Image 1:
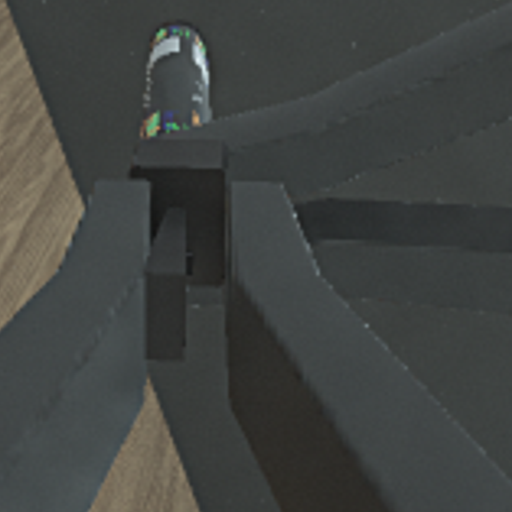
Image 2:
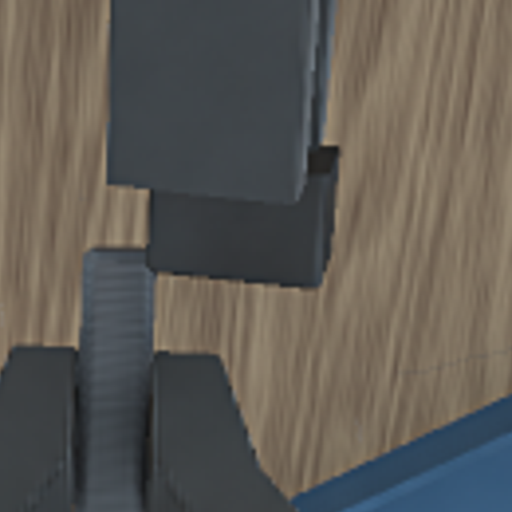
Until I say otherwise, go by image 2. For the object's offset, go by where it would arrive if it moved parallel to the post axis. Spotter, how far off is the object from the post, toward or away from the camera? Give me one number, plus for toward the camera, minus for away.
+3.0 mm

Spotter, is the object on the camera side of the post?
Yes

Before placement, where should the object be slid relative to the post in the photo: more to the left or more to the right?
It should be slid more to the left.

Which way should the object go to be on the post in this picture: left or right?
left

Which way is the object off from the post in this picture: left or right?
right

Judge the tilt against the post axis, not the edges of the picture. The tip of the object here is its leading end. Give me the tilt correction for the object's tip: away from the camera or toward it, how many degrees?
Away from the camera, 3°

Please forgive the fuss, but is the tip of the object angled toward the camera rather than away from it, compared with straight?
Yes

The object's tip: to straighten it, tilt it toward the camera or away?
Away, by 3°.
